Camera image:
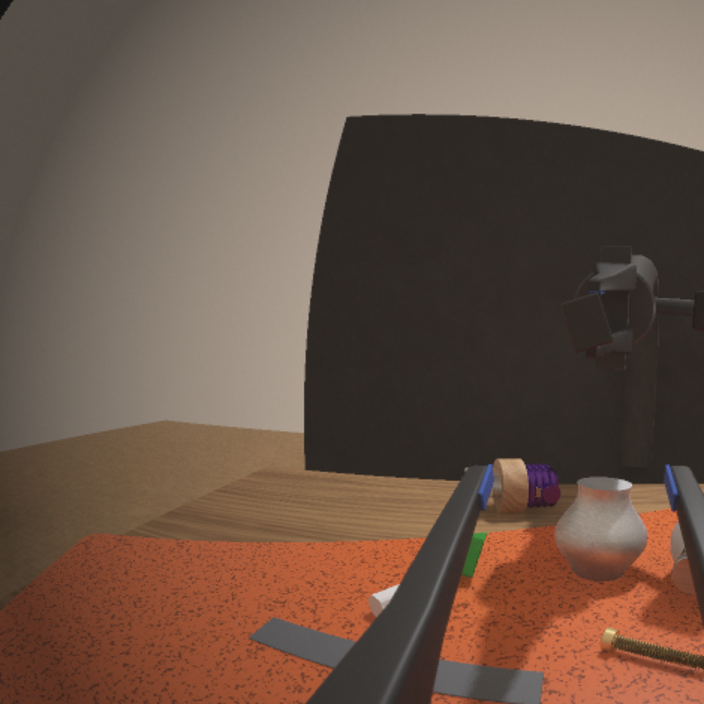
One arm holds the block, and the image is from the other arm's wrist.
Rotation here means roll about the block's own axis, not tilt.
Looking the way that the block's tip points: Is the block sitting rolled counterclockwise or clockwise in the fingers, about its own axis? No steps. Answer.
Clockwise
